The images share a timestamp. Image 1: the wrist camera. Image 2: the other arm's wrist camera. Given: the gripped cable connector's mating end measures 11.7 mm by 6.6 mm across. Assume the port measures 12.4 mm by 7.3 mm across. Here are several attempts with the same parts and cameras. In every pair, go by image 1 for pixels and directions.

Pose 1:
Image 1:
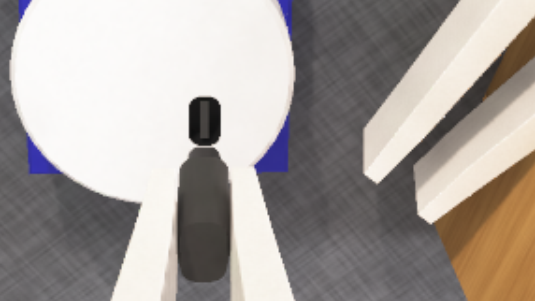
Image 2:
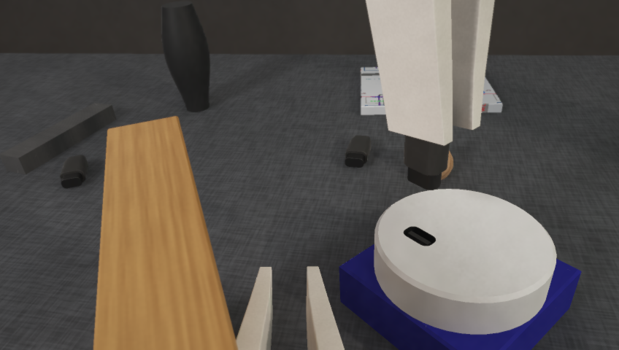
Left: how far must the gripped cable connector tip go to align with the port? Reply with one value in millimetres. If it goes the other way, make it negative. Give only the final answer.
0.0
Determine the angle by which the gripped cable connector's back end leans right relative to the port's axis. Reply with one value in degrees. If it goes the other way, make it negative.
0
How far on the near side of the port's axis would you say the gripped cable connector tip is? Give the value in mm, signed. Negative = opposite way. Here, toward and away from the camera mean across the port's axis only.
0.0
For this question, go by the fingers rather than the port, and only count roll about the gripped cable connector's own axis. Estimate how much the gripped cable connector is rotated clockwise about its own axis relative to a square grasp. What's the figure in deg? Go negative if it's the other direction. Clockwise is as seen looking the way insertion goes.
0
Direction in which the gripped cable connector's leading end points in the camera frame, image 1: [-0.04, -0.29, 0.96]

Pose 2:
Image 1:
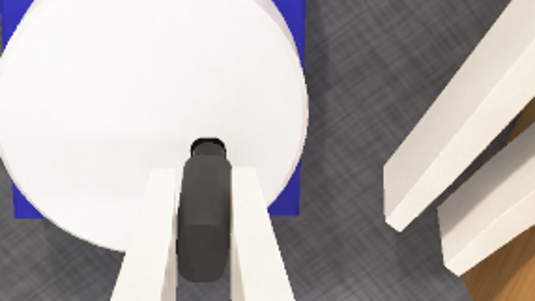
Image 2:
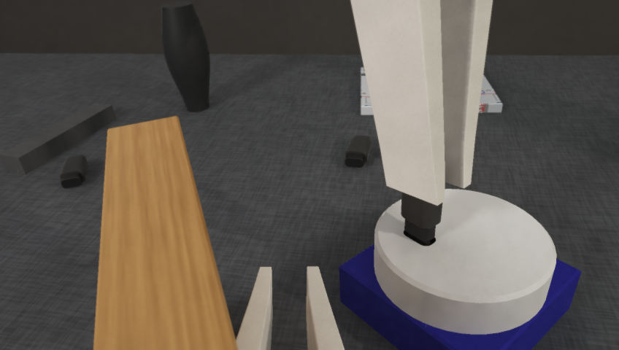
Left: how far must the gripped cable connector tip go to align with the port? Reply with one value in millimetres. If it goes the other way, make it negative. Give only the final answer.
0.1
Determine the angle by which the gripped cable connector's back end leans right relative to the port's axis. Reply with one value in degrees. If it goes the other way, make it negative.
-2
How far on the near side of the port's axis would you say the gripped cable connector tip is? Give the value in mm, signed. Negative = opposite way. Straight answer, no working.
-0.1
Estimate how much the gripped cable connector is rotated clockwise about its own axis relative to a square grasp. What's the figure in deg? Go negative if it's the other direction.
3
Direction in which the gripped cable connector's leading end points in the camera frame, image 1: [0.00, -0.32, 0.95]

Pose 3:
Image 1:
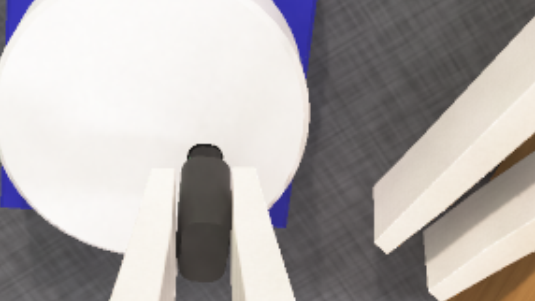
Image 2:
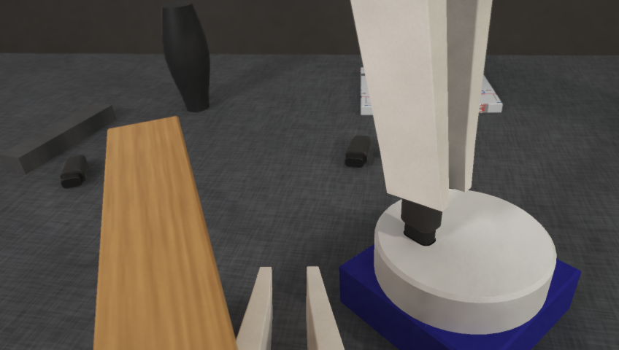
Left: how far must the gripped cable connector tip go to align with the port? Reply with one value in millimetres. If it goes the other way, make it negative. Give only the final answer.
0.1
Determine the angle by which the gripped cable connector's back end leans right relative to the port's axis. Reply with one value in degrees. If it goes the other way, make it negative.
0
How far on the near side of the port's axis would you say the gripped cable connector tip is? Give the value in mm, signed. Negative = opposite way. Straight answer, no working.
0.0
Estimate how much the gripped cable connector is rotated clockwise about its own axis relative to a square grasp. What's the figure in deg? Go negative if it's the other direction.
5
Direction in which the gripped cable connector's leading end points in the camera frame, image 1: [-0.04, -0.29, 0.96]

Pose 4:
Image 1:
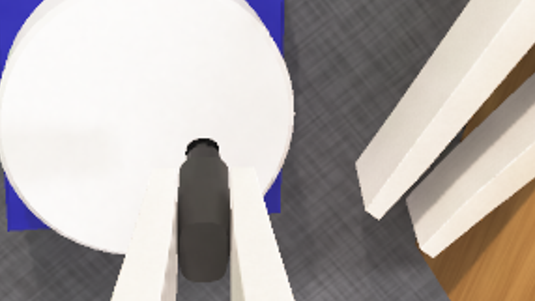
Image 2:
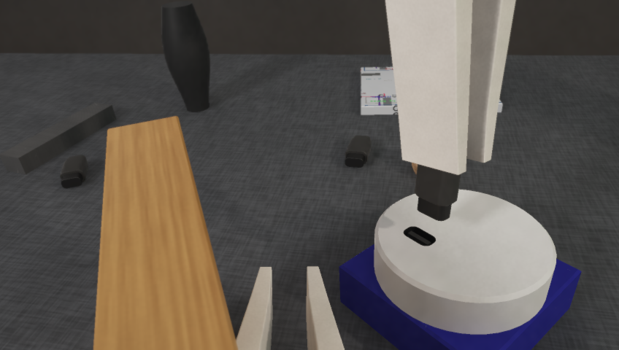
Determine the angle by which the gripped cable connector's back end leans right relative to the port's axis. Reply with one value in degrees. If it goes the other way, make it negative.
-7
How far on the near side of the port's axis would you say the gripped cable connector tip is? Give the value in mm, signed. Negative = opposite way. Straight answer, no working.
4.5
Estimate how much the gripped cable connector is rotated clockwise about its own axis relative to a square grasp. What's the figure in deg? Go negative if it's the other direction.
0
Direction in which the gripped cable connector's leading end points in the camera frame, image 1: [-0.04, -0.29, 0.96]

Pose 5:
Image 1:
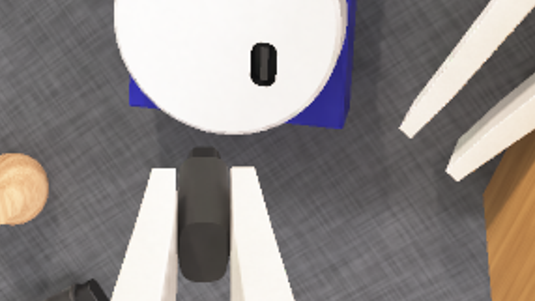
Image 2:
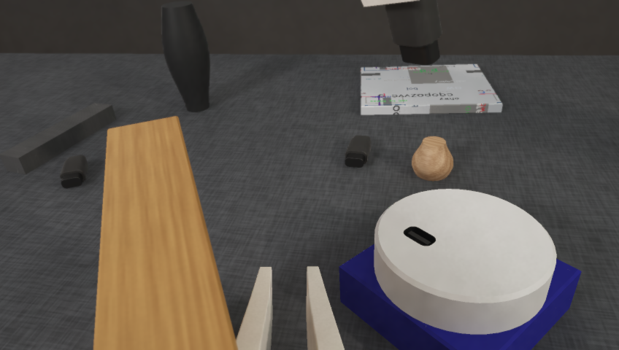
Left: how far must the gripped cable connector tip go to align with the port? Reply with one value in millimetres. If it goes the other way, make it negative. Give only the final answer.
0.8
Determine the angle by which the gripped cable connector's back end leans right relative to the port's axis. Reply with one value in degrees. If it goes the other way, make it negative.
14
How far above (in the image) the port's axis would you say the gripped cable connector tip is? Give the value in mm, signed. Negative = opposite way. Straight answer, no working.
-3.8
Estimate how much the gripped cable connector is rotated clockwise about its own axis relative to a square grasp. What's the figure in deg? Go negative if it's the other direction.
0
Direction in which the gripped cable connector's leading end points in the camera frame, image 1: [-0.04, -0.29, 0.96]
